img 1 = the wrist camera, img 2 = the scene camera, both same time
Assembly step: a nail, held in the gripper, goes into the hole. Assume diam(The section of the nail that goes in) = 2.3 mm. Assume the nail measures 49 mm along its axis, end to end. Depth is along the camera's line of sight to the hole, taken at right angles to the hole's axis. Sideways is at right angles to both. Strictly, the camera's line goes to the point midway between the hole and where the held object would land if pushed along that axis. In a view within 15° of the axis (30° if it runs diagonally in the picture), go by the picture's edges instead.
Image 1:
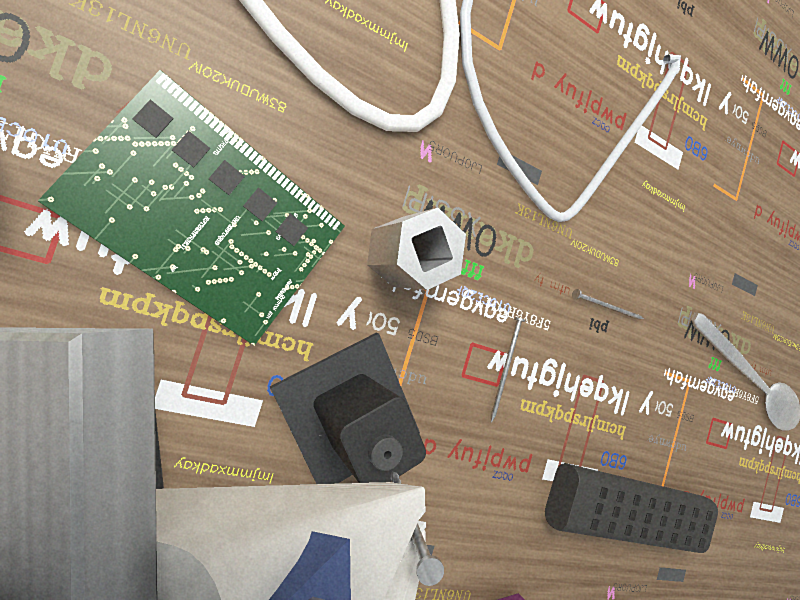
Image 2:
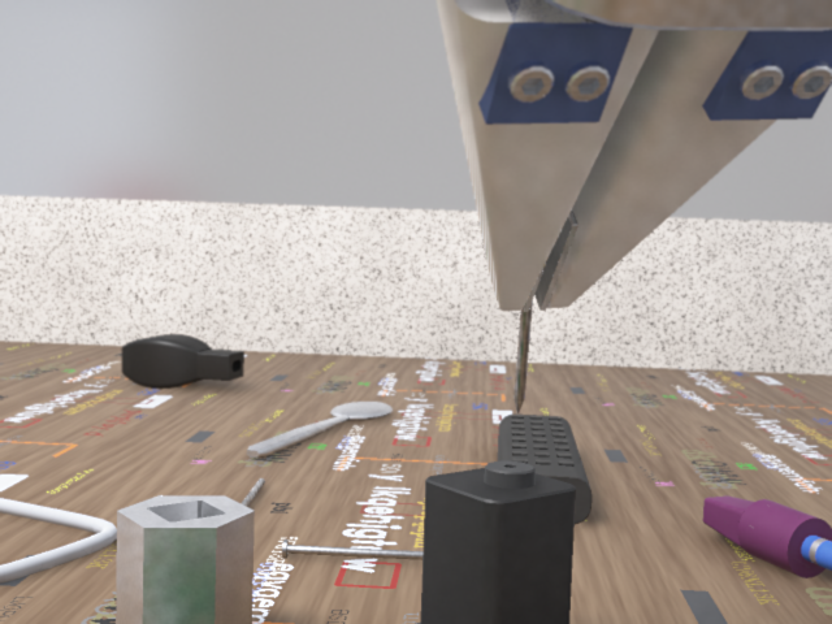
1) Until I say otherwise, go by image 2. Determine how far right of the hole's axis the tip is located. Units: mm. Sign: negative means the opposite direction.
1.2
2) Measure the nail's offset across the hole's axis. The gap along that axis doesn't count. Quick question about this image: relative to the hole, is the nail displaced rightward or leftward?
It's displaced rightward.
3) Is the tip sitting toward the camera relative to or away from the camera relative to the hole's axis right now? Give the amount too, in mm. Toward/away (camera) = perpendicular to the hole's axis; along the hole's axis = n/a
Toward, 3.0 mm
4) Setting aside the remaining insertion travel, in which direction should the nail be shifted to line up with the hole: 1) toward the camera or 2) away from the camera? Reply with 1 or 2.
2
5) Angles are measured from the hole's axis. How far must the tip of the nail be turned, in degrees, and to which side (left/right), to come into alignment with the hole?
2 degrees, right
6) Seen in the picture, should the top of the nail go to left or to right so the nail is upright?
left
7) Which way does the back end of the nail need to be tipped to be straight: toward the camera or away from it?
The back end needs to be tipped away from the camera.
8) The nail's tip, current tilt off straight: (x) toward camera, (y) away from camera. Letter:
y
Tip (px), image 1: (392, 471)
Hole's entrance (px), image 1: (387, 454)
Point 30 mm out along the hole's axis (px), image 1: (431, 497)
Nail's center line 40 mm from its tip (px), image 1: (420, 545)
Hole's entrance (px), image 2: (510, 466)
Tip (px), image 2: (517, 413)
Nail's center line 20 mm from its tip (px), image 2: (525, 322)
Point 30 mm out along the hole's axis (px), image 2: (516, 324)
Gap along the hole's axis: 11.9 mm
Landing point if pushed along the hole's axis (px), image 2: (515, 469)
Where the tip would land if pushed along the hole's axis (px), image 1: (378, 456)
